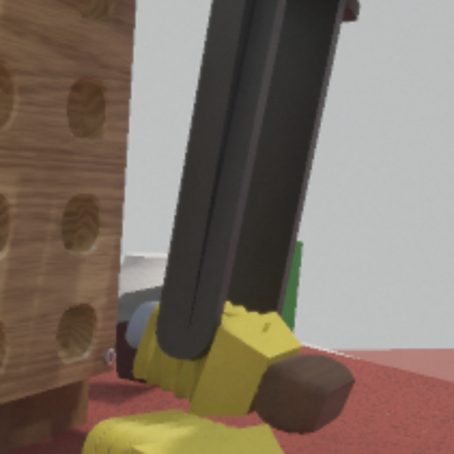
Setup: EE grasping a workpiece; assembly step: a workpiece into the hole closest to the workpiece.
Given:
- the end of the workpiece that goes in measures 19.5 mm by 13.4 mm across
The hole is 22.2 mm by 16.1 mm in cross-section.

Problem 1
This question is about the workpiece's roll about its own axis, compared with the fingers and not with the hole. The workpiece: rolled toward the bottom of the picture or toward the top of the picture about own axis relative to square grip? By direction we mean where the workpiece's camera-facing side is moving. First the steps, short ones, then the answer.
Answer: Across its leading end, its midline runs from [136, 342] to [149, 302]
Square in the fingers, that would run from [133, 342] to [151, 302]
So it's rolled about 14° toward the bottom of the picture
Answer: down
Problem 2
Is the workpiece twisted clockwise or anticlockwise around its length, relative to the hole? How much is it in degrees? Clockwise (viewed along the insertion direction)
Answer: clockwise, 1°
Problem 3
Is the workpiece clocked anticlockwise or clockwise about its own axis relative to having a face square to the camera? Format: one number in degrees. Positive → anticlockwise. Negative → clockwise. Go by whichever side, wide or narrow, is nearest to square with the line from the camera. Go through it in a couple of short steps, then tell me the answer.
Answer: Across its leading end, its midline runs from [136, 342] to [149, 302]
Square to the camera, that would run from [133, 342] to [152, 302]
So it's rolled about 15° anticlockwise
Answer: 15
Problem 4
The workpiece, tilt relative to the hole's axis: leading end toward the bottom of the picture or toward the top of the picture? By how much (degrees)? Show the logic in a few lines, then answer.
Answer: Leading end at [142, 322]
50 mm back along its center line: [308, 393]
If it were straight, that would be at [320, 344]
The difference has a component of 50.2 px toward the bottom of the picture
At about 3.88 px/mm, that's 50.2 / 3.88 = 12.9 mm
Its tail end leans asin(12.9 / 50) = 15° that way, so its leading end points toward the top of the picture
Answer: up, 15°
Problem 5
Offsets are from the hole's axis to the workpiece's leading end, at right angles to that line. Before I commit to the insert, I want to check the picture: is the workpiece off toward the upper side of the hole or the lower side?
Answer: It's off toward the upper side in the picture.
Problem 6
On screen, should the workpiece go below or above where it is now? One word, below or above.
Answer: below
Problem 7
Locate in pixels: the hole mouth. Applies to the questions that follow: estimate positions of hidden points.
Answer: [77, 333]
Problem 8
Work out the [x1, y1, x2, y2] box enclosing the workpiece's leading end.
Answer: [126, 301, 159, 343]
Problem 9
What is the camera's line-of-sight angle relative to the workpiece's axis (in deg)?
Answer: 67°
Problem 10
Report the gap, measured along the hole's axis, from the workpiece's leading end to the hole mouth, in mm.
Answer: 21.1 mm
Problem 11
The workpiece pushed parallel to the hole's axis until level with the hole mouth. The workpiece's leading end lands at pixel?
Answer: [80, 314]
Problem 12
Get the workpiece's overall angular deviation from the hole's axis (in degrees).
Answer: 15°
